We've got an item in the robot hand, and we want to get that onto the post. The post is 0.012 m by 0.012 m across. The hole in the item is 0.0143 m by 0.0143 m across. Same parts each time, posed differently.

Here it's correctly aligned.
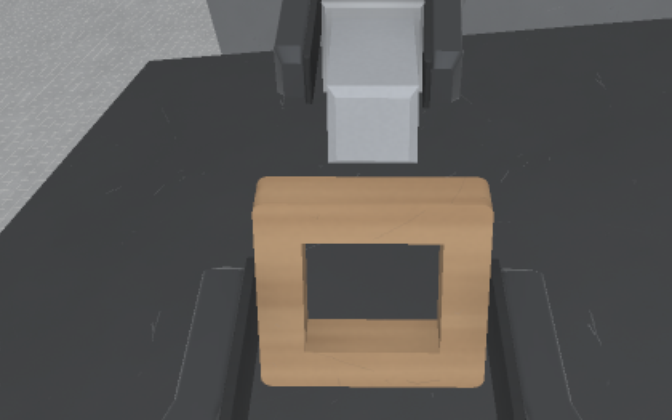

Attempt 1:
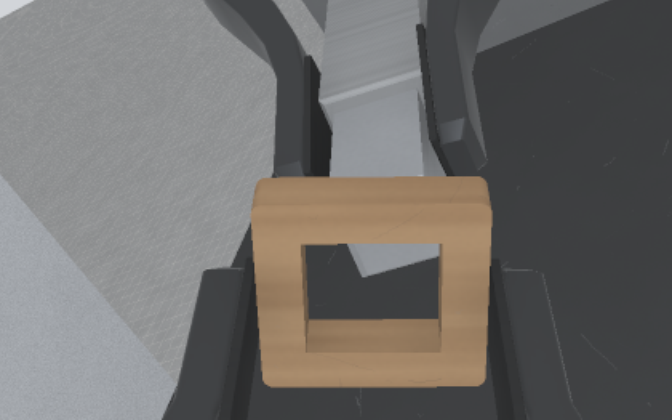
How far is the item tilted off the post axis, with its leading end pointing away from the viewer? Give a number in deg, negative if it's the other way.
0

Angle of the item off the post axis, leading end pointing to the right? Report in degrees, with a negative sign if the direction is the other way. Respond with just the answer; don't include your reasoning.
0

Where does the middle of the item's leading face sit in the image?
(372, 267)

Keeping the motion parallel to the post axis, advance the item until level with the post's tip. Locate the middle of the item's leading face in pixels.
(372, 202)

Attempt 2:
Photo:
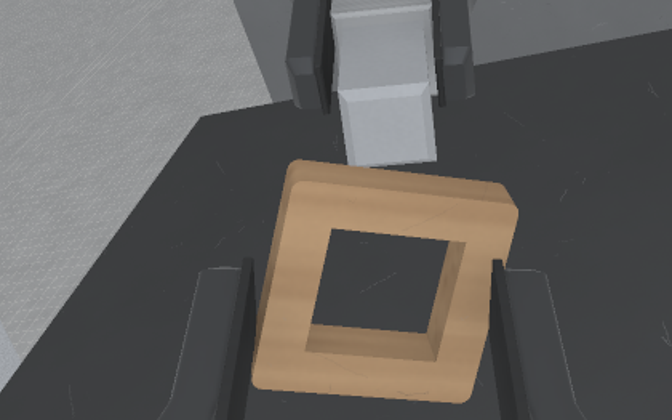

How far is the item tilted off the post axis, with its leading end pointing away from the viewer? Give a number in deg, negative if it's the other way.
5

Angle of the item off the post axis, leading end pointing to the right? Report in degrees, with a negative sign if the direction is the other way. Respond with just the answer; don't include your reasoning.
-10

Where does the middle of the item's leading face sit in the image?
(377, 270)

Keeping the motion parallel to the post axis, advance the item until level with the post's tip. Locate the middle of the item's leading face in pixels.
(377, 138)

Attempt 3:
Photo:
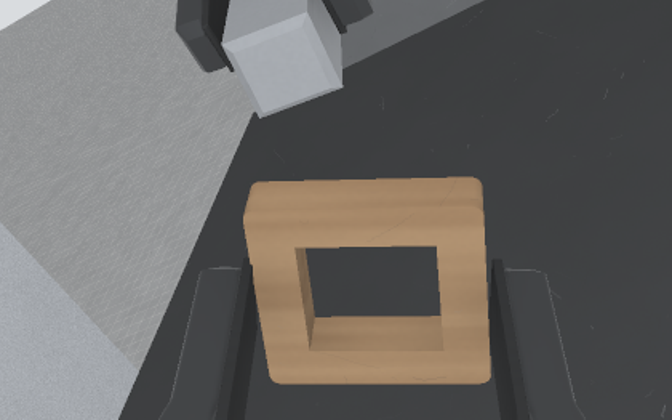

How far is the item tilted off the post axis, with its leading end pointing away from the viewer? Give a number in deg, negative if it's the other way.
-4

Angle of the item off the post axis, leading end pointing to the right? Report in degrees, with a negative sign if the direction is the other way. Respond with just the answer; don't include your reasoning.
6

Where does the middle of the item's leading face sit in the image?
(373, 267)

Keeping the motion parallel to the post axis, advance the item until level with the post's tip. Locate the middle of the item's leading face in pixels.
(363, 126)

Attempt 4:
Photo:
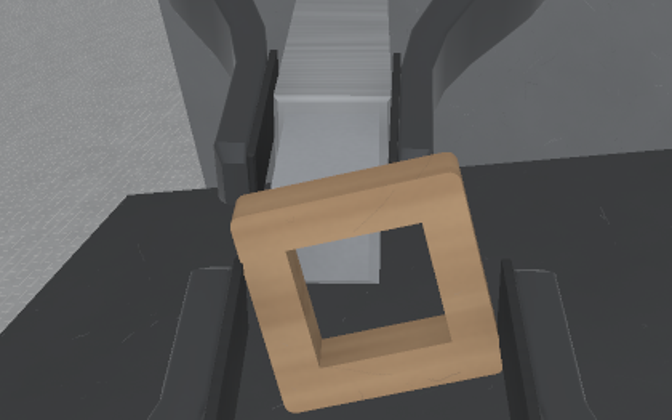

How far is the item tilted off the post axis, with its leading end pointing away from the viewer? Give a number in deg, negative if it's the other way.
0

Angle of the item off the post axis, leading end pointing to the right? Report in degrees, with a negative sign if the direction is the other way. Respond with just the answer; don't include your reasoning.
0

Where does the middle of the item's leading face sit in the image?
(369, 270)

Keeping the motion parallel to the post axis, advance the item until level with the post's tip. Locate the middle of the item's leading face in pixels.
(370, 252)

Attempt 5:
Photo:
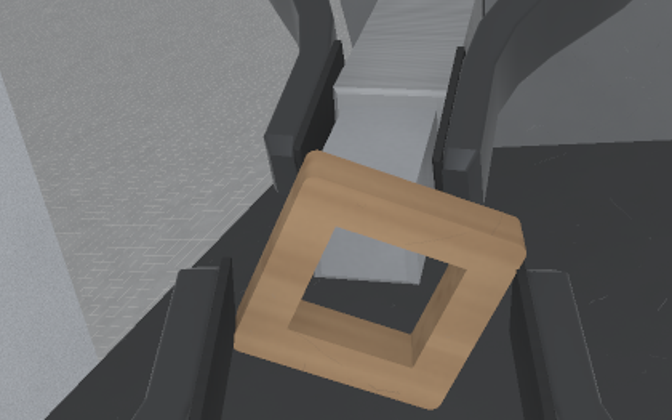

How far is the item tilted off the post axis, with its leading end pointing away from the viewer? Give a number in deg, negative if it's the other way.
-2

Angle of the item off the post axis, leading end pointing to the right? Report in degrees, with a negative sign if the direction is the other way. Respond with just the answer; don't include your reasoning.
-12

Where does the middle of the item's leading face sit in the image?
(375, 267)

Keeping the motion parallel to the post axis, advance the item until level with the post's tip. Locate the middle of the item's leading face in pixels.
(379, 252)

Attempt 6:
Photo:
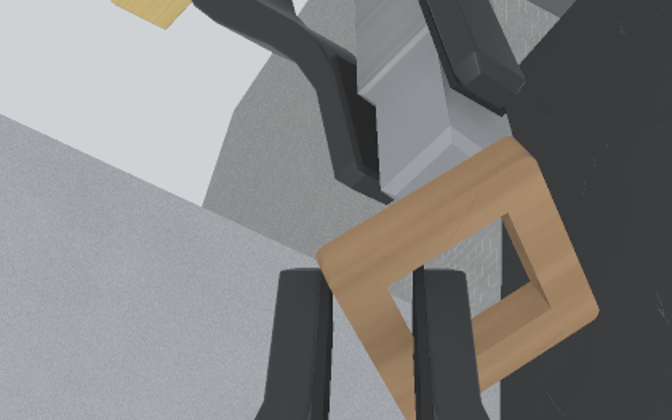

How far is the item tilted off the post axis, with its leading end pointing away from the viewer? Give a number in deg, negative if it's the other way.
3

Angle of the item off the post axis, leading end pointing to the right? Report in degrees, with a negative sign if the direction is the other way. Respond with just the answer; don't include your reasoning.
-18

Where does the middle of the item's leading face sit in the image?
(453, 270)

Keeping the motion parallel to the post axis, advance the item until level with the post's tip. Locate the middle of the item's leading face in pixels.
(443, 201)
